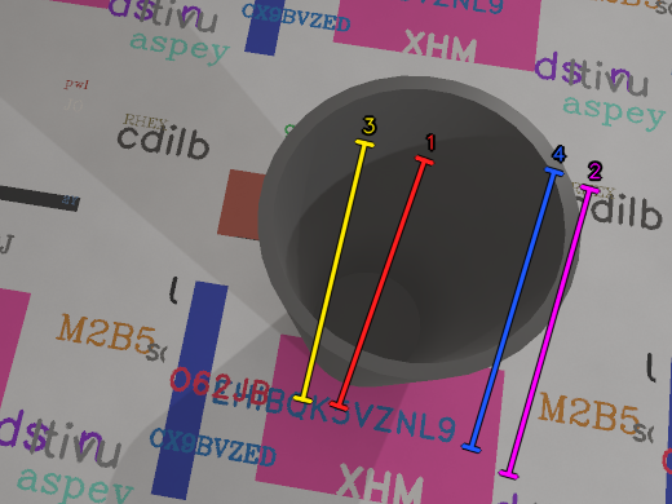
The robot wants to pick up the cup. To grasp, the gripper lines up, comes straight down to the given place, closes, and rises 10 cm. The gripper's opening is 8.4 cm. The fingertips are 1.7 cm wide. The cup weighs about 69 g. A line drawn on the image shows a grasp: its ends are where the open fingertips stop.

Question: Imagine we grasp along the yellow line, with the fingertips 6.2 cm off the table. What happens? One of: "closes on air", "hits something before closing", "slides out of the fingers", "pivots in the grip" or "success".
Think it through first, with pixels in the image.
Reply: Open fingertips: [302, 399] and [364, 143]
Way in: clear.
The fingers overlap it by 4.6 cm from their tips.
Width at the pads: 6.6 cm
Once gripped, the pads press on it about 10° from head-on.
Weight: about 69 g
Center of mass: [383, 289], 1.7 cm horizontally from the middle of where it's gripped
The pads can hold that.
Answer: success
